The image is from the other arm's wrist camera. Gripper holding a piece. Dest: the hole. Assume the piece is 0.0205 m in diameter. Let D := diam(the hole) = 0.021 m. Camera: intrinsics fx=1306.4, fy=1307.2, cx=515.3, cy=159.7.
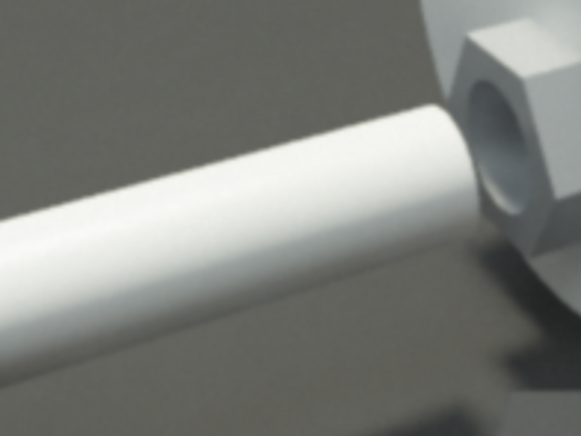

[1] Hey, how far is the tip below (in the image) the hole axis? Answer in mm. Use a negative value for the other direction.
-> +1.7
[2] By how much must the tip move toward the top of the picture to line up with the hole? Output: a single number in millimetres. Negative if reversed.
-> +1.7
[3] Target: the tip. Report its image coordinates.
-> (447, 173)
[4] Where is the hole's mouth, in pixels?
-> (497, 147)
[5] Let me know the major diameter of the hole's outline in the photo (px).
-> 138
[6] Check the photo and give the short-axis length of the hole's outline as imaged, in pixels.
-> 54
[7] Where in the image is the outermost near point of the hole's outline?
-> (524, 138)
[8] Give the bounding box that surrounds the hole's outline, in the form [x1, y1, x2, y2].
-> [466, 79, 531, 213]
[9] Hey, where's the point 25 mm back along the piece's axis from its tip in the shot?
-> (288, 220)
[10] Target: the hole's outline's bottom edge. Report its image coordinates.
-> (517, 213)
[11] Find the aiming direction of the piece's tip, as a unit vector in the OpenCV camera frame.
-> [0.88, -0.26, 0.40]
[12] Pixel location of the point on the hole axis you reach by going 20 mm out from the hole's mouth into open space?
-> (376, 182)
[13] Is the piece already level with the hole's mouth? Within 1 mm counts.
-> No
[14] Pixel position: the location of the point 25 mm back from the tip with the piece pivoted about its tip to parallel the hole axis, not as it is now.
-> (288, 220)
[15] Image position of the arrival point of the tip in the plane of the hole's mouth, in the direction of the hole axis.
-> (500, 157)
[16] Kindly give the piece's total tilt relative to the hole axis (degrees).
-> 0
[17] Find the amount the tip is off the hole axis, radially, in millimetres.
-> 1.7
